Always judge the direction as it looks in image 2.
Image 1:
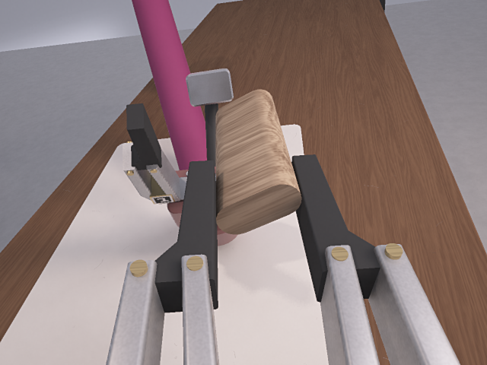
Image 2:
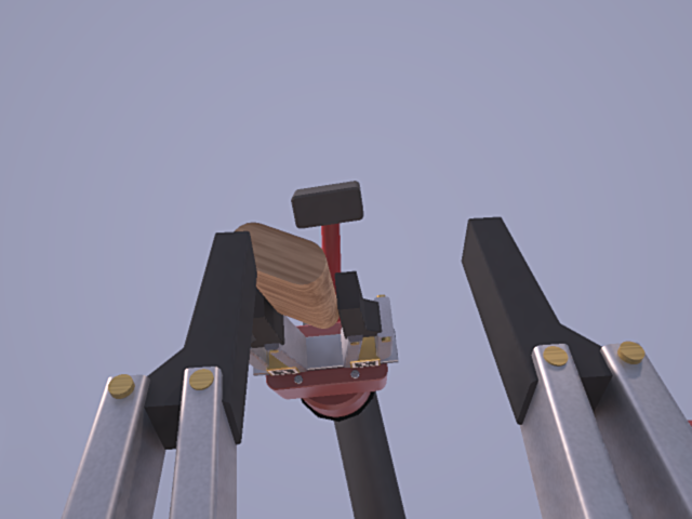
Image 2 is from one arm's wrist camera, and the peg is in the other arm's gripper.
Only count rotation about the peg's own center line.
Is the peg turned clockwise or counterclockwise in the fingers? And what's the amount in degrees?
26° clockwise
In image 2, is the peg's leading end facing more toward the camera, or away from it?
Toward
